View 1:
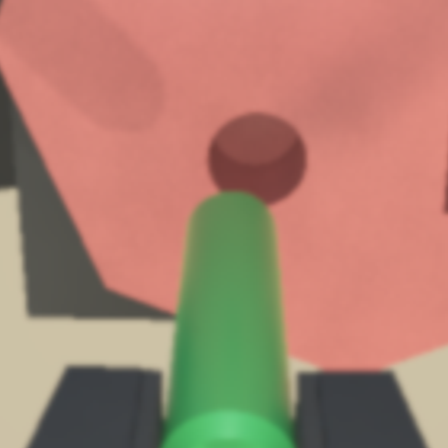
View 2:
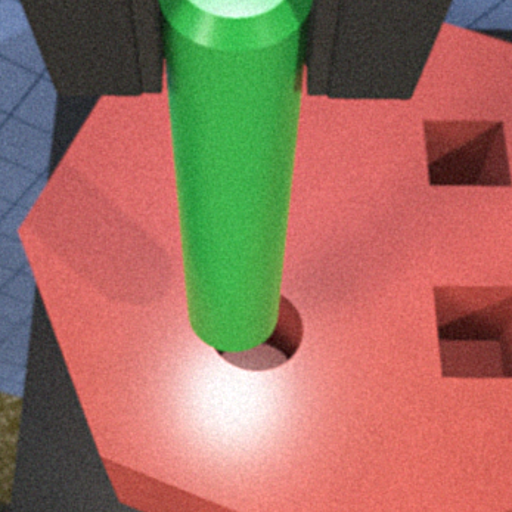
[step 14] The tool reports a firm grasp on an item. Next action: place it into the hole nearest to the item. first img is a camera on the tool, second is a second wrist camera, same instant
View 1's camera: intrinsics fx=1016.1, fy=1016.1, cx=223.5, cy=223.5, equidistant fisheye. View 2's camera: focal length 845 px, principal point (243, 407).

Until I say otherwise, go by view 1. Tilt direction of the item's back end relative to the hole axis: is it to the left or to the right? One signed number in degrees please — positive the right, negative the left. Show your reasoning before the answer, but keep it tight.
Leading end at (231, 229)
50 mm back along its center line: (229, 398)
If it were straight, that would be at (229, 398)
The difference has a component of 0.0 px to the right
At about 8.5 px/mm, that's 0.0 / 8.5 = 0.0 mm
Its back end leans asin(0.0 / 50) = 0° that way
Final answer: 0
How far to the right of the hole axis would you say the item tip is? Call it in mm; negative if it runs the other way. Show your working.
Leading end at (231, 229), hole at (257, 160)
Gap along the axis ≈ 15.7 mm
Pushed straight in, it lands at (232, 193)
Its miss has a component of 26.0 px to the left
Scale that way ≈ 5.72 px/mm
Offset = 26.0 / 5.72 = 4.5 mm
Final answer: -4.5
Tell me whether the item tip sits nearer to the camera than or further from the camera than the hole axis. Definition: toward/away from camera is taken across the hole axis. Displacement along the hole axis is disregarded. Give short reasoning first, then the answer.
View 1: leading end at (231, 229), hole at (257, 160)
View 2: leading end at (232, 317), hole at (256, 328)
Let g be the gap along the axis, d the offset away from view 1's camera, and s the offset to the right in view 1
s ≈ -4.5 mm
In view 1 it looks 10.9 mm out along the axis: 0.33 g + 0.94 d + 0.04 s = 10.9
In view 2 it looks 1.7 mm out along the axis: 0.47 g - 0.88 d + 0.08 s = 1.7
Solving: g = 16.0 mm, d = 6.2 mm
Final answer: further
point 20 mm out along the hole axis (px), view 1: (259, 203)
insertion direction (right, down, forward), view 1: [0.01, -0.39, 0.92]
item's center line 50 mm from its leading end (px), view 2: (234, 97)
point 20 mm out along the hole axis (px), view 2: (259, 271)
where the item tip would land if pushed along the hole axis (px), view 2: (232, 359)
